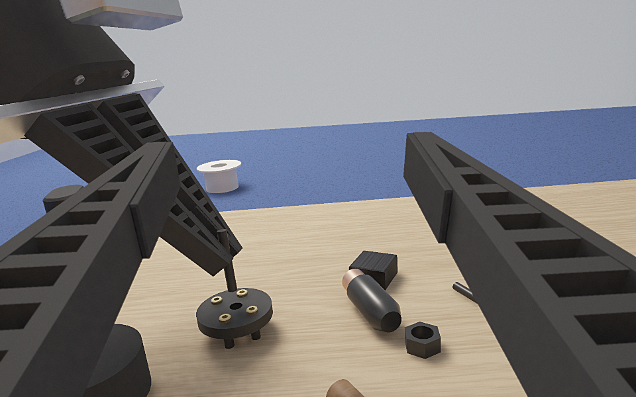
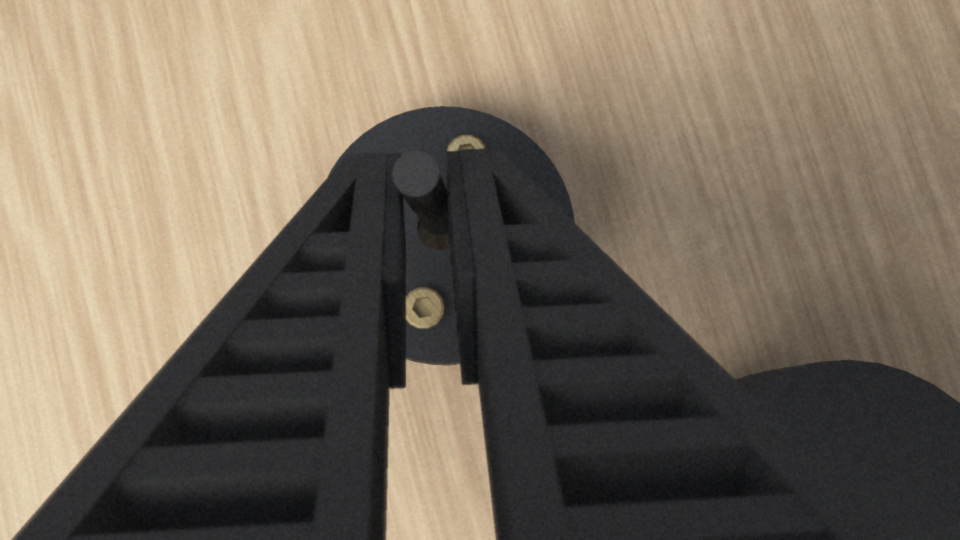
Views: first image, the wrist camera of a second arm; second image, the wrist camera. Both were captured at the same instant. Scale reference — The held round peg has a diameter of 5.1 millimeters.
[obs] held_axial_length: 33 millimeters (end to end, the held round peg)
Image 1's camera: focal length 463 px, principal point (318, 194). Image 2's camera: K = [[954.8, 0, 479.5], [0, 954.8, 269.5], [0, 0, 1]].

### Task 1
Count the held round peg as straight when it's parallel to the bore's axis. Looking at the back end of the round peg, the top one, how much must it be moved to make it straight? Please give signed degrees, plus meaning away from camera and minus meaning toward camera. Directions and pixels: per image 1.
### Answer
-6°
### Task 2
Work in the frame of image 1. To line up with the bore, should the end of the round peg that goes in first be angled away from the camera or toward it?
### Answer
away
